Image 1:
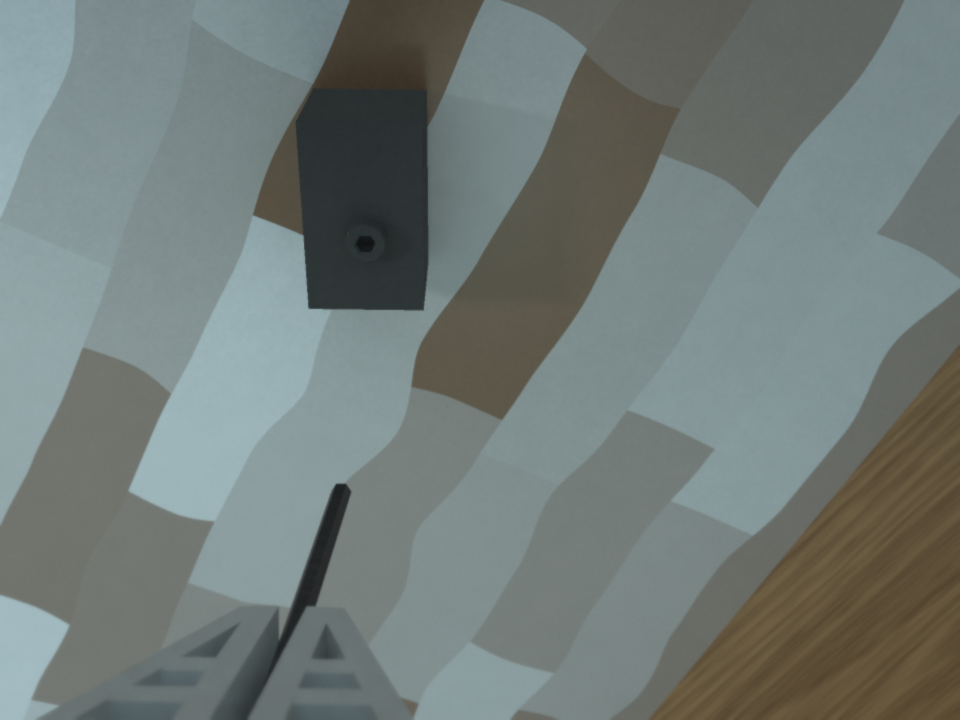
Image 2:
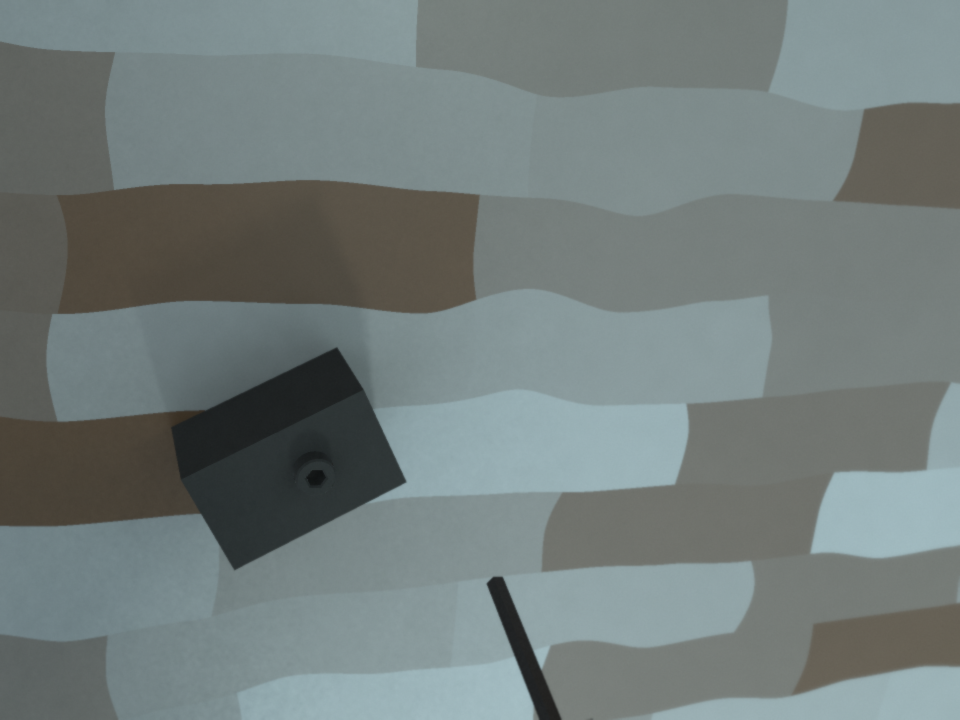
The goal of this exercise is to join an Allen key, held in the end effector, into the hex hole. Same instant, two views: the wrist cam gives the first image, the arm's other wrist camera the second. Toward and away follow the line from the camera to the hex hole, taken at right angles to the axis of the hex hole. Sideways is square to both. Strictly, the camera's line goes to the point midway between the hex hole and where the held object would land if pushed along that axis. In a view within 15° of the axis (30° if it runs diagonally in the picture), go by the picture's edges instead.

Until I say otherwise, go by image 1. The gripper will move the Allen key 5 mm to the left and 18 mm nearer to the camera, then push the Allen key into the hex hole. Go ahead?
No. Tilt the Allen key's back end 4° to the right and 6° further from the camera, pivoting on its tip. Then make that move, and push it straight in.
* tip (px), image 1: (341, 490)
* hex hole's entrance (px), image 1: (365, 244)
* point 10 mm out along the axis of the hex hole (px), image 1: (360, 264)
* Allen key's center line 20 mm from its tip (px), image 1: (319, 557)
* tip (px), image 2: (495, 583)
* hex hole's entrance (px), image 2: (316, 478)
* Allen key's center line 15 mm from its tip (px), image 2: (521, 647)
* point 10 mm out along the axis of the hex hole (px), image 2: (326, 501)
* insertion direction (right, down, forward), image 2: [-0.33, -0.35, 0.88]
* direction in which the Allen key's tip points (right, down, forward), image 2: [-0.24, -0.44, 0.87]
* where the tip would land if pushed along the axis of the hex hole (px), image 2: (399, 433)
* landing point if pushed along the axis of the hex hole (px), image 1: (372, 329)
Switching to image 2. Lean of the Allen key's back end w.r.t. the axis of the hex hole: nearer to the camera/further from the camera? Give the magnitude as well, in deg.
2° further
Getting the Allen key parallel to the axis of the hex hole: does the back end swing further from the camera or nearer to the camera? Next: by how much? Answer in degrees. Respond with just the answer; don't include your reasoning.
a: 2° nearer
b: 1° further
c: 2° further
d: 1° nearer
a
